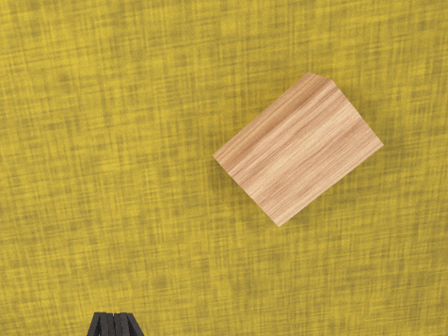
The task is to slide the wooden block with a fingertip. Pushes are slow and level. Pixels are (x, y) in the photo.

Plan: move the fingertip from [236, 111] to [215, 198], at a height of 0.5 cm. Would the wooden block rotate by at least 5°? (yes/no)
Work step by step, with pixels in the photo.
In the photo, it goes mostly down.
The center of mass is at [293, 150]. Projected to the push's height, it's at [287, 146].
The push's line passes left of the center of mass.
Pushing down, left of the center of mass, turns it counterclockwise.
Answer: yes
